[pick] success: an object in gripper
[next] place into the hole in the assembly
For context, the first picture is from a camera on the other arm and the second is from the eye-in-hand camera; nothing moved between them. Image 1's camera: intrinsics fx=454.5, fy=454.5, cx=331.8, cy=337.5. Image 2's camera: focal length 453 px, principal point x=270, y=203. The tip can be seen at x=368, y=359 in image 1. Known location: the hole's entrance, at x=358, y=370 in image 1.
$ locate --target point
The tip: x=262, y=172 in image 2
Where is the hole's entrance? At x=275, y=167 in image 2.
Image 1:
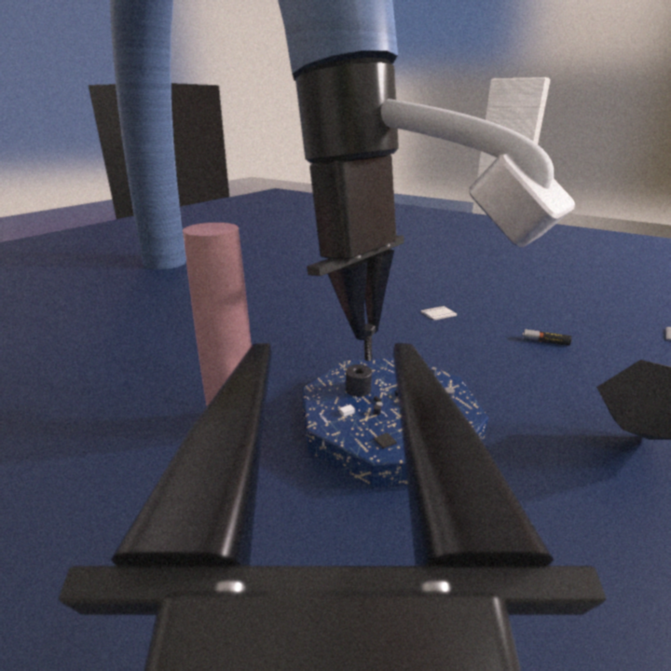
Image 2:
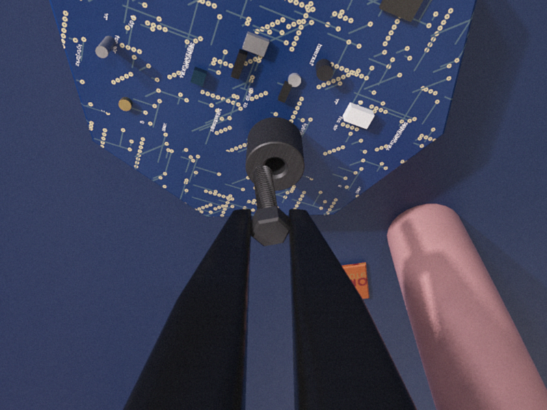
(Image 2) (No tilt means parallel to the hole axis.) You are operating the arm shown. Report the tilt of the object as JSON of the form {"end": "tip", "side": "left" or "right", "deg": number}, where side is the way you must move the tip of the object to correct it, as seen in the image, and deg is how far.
{"end": "tip", "side": "right", "deg": 6}
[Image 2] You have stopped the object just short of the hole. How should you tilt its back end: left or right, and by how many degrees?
Left, 6°
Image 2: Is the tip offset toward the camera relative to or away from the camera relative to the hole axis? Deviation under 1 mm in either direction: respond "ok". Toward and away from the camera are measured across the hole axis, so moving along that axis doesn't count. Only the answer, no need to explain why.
toward
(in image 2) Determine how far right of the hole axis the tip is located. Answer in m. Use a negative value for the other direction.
-0.0041
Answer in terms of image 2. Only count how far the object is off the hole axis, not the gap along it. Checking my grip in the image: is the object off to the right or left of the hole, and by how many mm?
Left, 4.1 mm
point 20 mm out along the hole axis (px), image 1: x=359, y=347
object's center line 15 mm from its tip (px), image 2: x=266, y=202
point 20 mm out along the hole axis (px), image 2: x=275, y=205
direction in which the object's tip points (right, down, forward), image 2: [-0.10, -0.63, 0.77]
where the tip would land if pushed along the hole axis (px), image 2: x=262, y=154
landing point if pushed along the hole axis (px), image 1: x=367, y=370
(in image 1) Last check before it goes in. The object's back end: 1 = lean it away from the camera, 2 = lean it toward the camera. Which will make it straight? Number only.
1
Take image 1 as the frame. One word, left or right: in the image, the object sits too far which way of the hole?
right
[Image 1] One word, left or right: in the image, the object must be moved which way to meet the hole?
left
